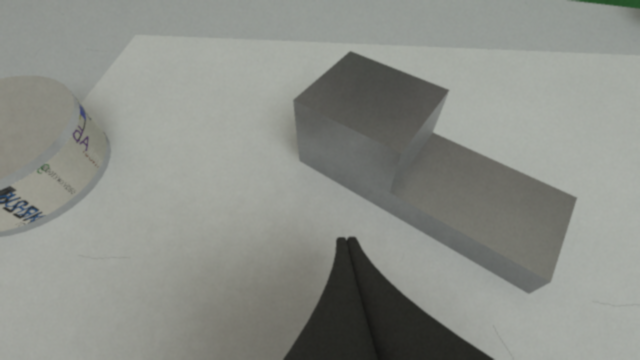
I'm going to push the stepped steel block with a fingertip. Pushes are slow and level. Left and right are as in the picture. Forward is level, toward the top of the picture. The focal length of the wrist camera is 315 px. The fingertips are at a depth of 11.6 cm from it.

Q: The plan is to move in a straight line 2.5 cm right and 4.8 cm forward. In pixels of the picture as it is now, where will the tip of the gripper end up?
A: (396, 151)

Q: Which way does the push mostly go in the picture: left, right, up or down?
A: up

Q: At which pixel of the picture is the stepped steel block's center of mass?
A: (400, 152)

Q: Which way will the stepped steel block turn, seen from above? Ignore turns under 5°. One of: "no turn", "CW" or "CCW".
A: no turn

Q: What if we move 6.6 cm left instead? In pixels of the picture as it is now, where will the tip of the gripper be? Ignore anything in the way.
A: (168, 251)

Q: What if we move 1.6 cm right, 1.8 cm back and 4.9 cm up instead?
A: (438, 238)

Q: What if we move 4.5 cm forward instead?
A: (341, 157)
